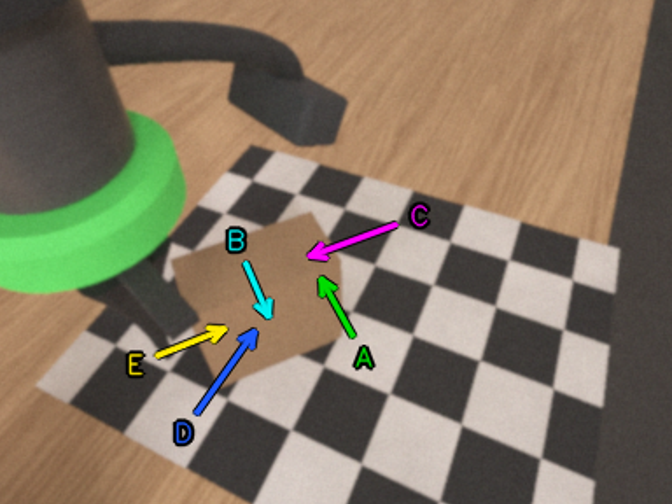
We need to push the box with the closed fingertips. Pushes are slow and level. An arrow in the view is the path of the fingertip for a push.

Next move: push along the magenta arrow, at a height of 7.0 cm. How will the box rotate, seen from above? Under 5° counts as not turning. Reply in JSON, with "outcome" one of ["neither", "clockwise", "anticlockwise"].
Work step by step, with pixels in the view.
The push goes from [395, 224] to [310, 256].
In the view, it goes mostly left.
The center of mass is at [264, 301]. Projected to the push's height, it's at [258, 275].
The push's line passes through the center of mass.
Pushing left, through the center of mass, slides it with almost no turn.
Answer: {"outcome": "neither"}
